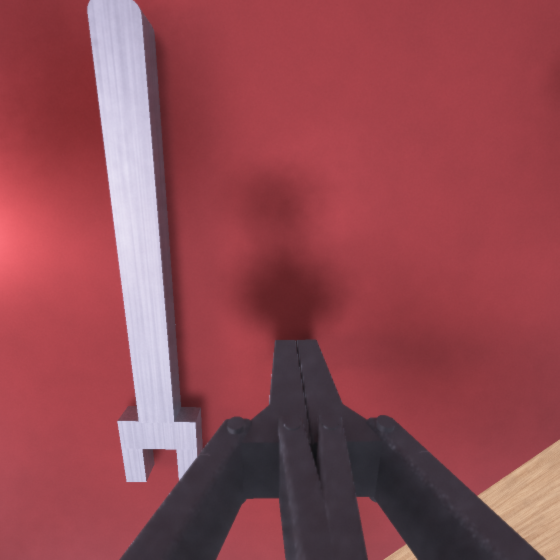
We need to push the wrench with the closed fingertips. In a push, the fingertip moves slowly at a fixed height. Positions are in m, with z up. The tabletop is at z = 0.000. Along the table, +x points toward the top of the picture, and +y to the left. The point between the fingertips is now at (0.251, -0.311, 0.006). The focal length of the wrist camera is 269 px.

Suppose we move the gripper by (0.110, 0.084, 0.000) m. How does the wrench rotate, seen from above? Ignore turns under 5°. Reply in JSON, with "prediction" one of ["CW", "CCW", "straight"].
{"prediction": "CCW"}
